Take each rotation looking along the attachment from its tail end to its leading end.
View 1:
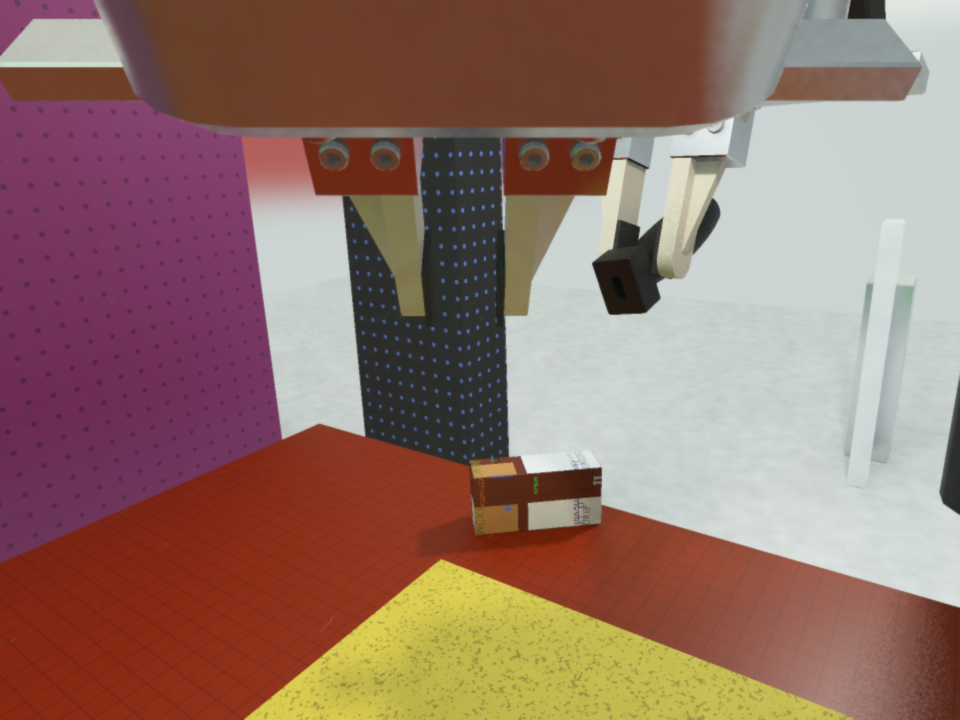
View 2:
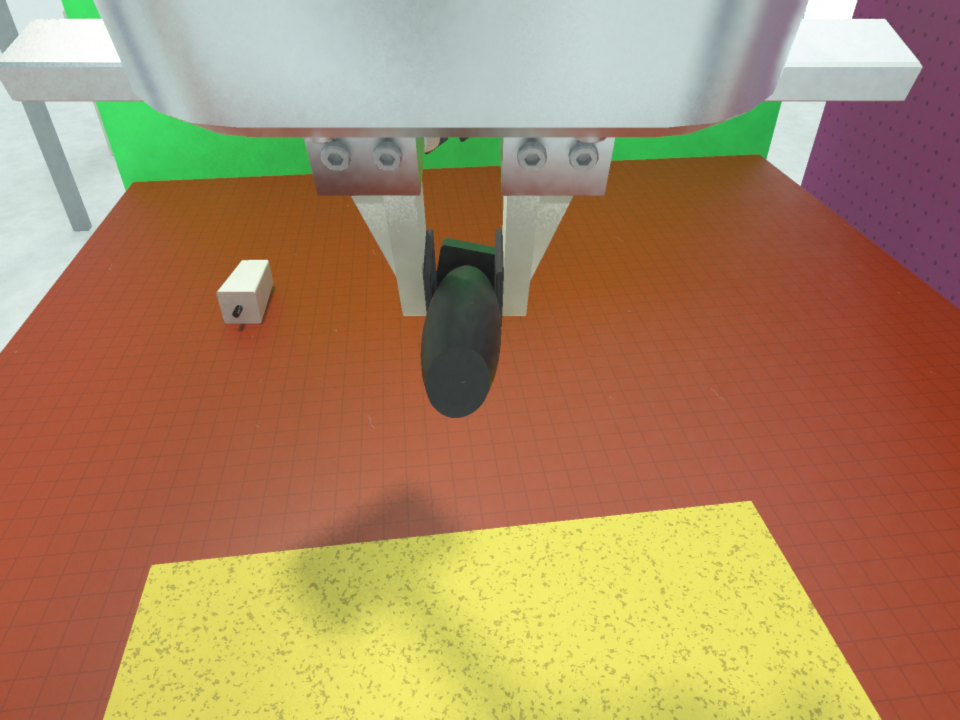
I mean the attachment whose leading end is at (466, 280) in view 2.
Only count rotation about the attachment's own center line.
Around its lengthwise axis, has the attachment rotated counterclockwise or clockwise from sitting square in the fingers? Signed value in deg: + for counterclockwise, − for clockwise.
-11
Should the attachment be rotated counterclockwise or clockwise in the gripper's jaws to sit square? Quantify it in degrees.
11° counterclockwise
